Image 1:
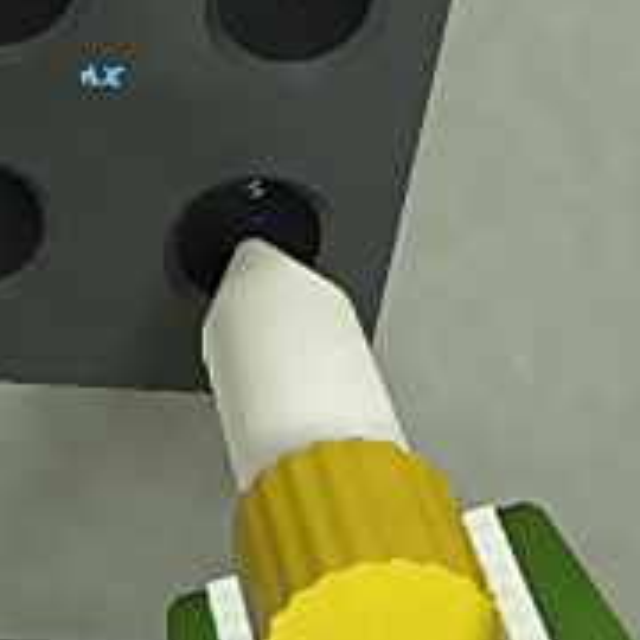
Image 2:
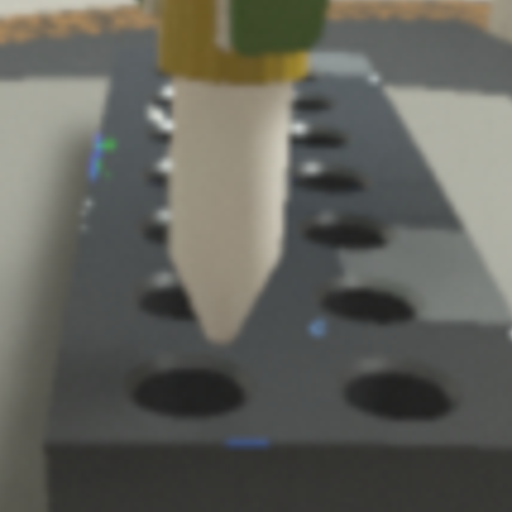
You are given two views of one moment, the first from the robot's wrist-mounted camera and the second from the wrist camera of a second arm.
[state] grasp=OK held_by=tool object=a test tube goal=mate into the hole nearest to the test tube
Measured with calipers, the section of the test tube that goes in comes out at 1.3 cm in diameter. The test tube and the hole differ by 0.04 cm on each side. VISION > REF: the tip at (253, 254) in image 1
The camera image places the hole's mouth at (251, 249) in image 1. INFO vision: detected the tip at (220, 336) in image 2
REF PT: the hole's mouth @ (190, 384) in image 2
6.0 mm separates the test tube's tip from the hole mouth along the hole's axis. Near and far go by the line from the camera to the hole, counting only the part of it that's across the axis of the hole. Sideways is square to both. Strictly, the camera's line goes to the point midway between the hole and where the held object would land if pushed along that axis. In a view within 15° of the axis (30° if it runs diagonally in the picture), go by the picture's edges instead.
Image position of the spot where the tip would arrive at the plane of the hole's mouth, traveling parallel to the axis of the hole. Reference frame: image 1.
(240, 216)
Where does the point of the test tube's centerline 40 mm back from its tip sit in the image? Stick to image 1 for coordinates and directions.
(360, 583)
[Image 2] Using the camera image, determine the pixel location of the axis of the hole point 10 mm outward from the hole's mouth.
(191, 312)
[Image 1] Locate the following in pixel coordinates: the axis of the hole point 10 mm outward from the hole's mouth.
(272, 315)
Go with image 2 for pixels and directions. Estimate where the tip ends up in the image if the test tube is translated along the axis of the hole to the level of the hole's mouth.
(219, 378)
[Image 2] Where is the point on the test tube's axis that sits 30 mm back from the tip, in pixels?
(231, 101)
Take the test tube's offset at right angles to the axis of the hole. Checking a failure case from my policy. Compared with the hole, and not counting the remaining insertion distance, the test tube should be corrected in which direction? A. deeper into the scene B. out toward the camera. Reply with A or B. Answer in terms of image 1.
A
